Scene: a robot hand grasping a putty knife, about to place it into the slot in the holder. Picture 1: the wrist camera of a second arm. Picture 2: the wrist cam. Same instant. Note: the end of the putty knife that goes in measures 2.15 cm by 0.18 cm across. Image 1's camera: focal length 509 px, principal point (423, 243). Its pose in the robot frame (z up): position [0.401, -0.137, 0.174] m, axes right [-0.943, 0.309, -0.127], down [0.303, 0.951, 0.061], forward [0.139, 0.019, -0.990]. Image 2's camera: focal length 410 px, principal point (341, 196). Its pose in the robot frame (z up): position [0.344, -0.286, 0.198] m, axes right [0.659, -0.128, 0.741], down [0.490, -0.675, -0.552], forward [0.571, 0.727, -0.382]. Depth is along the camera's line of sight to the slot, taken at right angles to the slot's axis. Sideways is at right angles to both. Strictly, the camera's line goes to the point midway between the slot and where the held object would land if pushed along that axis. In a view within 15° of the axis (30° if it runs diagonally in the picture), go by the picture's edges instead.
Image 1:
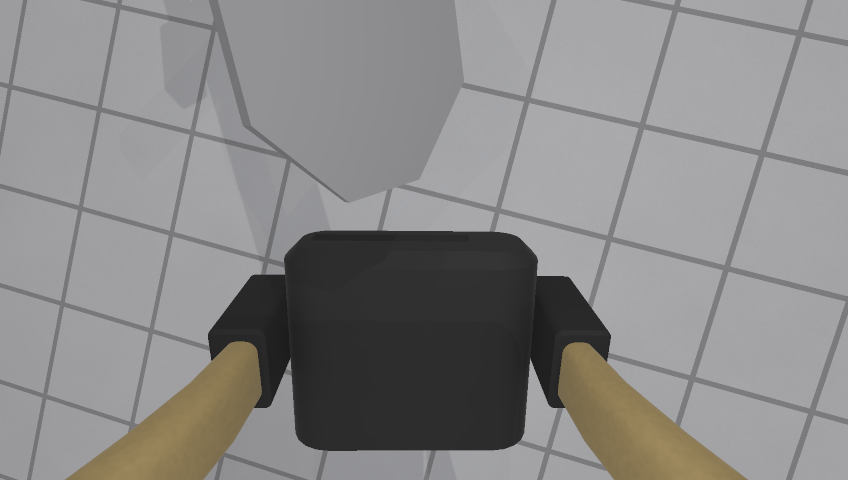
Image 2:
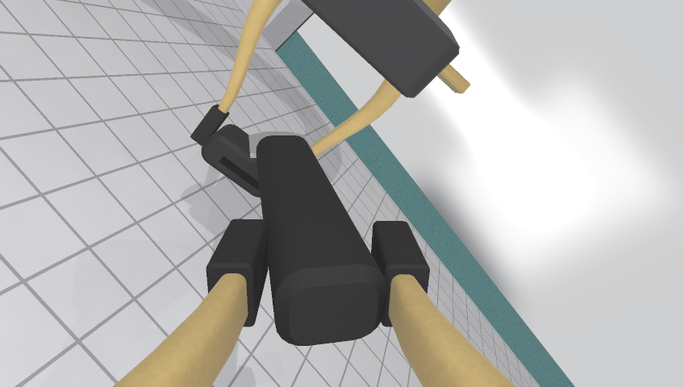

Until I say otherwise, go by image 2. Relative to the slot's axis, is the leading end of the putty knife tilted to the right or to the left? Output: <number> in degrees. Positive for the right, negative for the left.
-10

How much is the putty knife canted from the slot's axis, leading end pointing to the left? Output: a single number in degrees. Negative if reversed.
10

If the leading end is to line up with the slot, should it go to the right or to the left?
left

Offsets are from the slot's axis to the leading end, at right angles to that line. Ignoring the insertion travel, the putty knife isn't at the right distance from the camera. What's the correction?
Move it farther from the camera.

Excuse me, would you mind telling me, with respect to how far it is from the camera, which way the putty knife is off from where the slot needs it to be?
Too near the camera

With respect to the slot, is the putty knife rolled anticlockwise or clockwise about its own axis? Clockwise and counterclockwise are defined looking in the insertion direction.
anticlockwise

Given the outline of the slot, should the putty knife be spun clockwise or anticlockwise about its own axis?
clockwise

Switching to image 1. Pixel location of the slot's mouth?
(391, 237)

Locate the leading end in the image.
(383, 190)

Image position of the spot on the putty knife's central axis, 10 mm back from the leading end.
(362, 76)

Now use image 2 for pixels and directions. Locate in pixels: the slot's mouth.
(242, 174)

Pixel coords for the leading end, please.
(275, 132)

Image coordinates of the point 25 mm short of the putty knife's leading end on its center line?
(280, 148)

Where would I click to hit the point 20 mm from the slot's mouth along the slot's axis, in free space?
(233, 188)

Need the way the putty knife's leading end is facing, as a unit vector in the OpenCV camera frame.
[-0.22, -0.37, 0.90]

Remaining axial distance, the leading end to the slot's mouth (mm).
12.1 mm

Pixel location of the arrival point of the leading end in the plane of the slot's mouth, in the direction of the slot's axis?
(278, 127)

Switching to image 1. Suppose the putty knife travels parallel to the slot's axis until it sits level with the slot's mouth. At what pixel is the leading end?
(384, 311)

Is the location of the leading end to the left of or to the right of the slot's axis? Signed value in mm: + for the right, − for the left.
-0.9

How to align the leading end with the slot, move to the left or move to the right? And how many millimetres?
0.9 mm right
